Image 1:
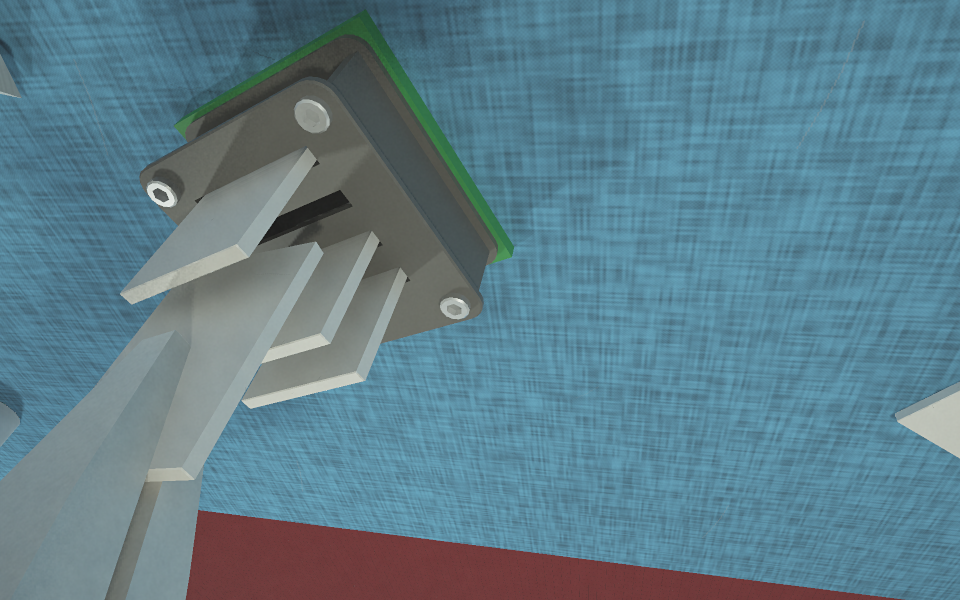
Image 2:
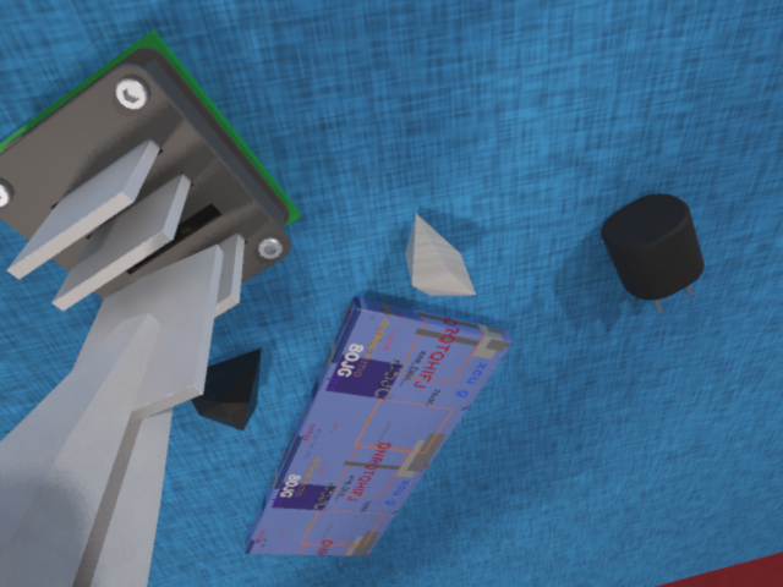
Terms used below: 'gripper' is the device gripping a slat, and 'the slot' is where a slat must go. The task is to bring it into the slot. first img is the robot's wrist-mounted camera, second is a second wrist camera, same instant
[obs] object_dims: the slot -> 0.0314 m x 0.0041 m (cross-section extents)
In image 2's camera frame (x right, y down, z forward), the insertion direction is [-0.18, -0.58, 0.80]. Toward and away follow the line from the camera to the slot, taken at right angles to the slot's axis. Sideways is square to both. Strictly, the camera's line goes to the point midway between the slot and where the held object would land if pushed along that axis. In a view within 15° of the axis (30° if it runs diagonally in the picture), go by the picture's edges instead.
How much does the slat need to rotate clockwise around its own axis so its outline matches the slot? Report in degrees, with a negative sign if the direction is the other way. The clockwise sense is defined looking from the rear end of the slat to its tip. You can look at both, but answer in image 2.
-9
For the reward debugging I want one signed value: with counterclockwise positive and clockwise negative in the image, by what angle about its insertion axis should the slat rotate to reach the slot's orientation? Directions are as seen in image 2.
9°
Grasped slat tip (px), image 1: (253, 259)
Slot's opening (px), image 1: (288, 222)
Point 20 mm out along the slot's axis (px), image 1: (244, 288)
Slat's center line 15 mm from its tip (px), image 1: (215, 315)
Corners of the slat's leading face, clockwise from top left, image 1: (189, 266), (316, 240), (324, 252), (197, 277)
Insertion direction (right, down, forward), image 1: [0.18, -0.68, 0.71]
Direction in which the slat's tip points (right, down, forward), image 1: [0.18, -0.68, 0.71]
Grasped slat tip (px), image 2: (165, 272)
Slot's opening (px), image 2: (169, 239)
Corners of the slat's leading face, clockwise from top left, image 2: (107, 292), (217, 243), (223, 252), (114, 300)
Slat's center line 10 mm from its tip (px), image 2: (157, 296)
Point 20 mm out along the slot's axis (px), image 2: (155, 283)
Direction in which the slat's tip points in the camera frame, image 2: [-0.18, -0.58, 0.80]
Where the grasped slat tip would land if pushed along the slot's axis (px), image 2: (174, 244)
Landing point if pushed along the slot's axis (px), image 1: (283, 216)
